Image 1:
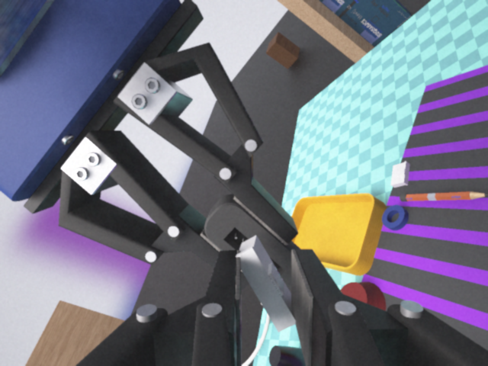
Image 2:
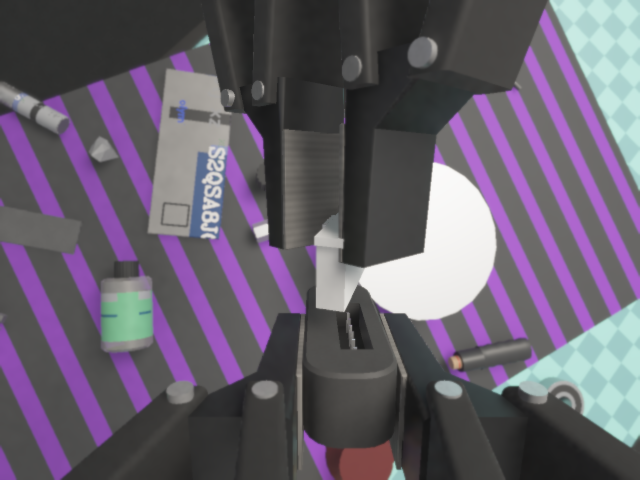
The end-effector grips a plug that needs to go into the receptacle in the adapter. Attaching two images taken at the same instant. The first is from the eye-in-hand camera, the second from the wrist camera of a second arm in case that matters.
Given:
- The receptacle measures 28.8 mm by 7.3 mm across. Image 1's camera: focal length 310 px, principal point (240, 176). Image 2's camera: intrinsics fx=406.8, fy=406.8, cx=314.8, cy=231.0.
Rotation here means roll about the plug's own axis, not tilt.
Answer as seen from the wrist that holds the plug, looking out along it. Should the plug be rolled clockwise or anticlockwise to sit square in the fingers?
clockwise
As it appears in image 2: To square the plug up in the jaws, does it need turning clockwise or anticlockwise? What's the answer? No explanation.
clockwise
